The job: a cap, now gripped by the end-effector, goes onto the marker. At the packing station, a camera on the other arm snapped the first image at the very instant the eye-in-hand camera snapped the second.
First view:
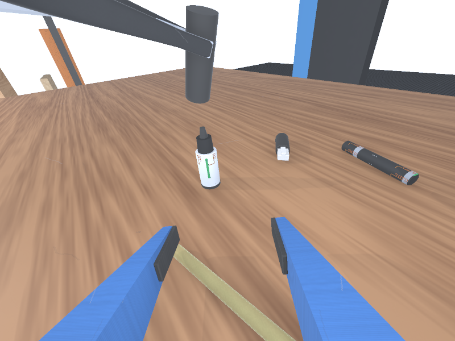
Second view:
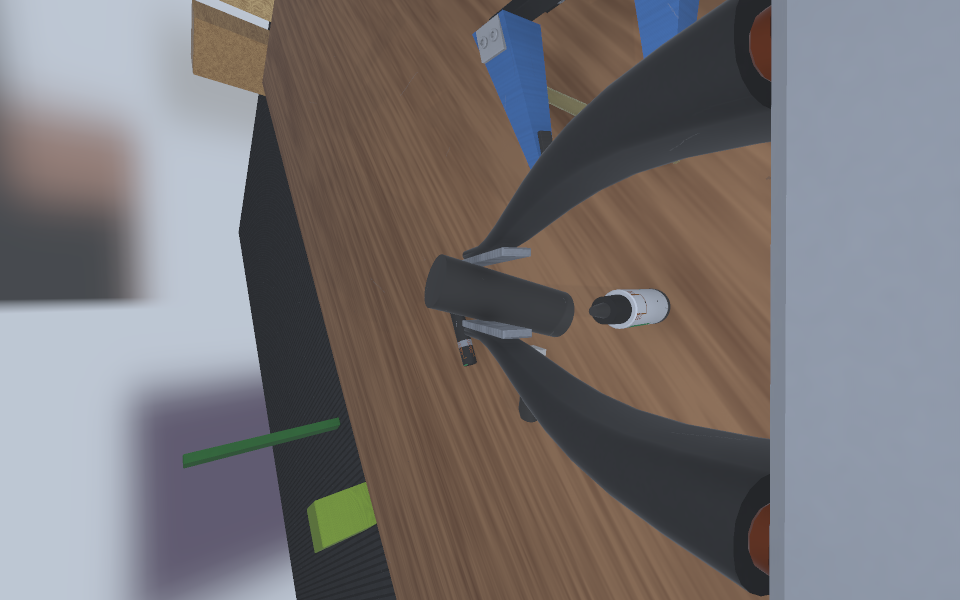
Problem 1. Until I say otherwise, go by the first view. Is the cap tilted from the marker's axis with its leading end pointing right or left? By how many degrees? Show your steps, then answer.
Leading end at (197, 97)
50 mm back along its center line: (202, 15)
If it were straight, that would be at (184, 12)
The difference has a component of 16.3 px right
At about 1.7 px/mm, that's 16.3 / 1.7 = 9.6 mm
Its rear end leans asin(9.6 / 50) = 11° that way, so its leading end points left
Answer: 11° left
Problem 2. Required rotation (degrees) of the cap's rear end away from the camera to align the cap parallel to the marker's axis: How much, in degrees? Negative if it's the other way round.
17
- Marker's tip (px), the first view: (202, 127)
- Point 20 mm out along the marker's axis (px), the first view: (198, 102)
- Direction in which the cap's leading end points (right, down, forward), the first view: [-0.16, 0.64, 0.75]
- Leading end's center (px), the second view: (558, 314)
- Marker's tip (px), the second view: (593, 311)
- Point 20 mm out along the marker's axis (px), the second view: (565, 313)
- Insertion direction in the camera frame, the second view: [0.75, -0.03, 0.66]
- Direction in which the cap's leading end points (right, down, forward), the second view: [0.87, 0.23, 0.44]
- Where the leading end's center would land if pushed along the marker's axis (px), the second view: (592, 311)
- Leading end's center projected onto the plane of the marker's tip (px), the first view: (202, 127)
